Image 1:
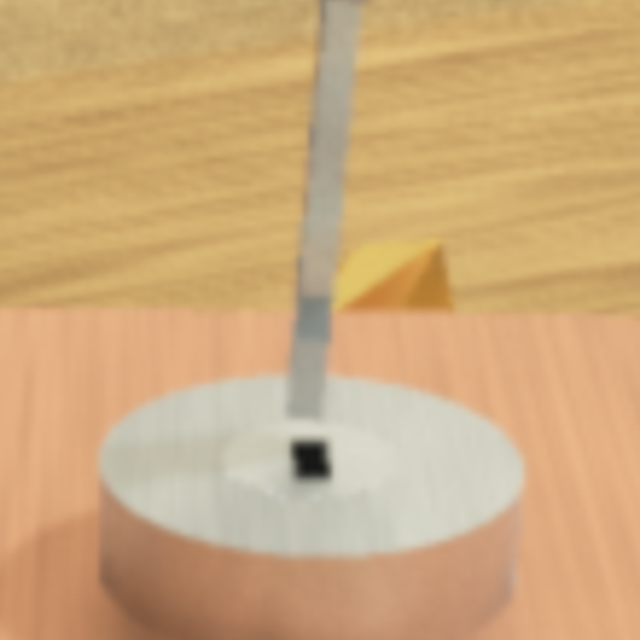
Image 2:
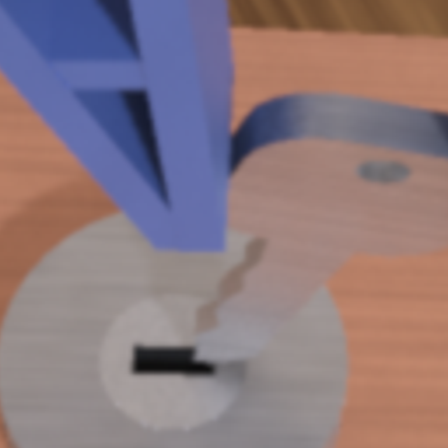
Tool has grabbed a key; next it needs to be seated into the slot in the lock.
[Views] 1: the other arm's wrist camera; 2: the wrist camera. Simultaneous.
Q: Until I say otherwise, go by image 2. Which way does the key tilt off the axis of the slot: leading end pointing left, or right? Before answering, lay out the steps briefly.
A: Leading end at (206, 347)
50 mm back along its center line: (399, 131)
If it were straight, that would be at (214, 63)
The difference has a component of 186.0 px right
At about 14.36 px/mm, that's 186.0 / 14.36 = 13.0 mm
Its rear end leans asin(13.0 / 50) = 15° that way, so its leading end points left
Final answer: Left
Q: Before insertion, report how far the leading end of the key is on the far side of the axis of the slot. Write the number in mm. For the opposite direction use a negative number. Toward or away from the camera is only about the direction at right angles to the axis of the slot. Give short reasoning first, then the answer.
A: Image 2: leading end at (206, 347), slot at (173, 361)
Image 1: leading end at (303, 417), slot at (311, 460)
Let g be the gap along the axis, d the offset away from image 2's camera, and s the offset to the right in image 2
s ≈ 3.0 mm
In image 2 it looks 1.1 mm out along the axis: 0.39 g + 0.92 d - 0.02 s = 1.1
In image 1 it looks 3.2 mm out along the axis: 0.91 g - 0.04 d + 0.42 s = 3.2
Solving: g = 2.1 mm, d = 0.4 mm
Final answer: 0.4
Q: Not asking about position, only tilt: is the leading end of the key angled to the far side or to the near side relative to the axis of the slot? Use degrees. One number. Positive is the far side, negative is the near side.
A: 5
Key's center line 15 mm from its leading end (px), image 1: (321, 218)
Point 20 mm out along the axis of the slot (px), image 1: (319, 207)
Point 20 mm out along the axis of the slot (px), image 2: (172, 266)
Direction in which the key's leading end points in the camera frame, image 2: [-0.37, 0.35, 0.86]
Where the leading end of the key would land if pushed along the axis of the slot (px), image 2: (206, 357)
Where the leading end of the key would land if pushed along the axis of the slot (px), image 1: (302, 443)
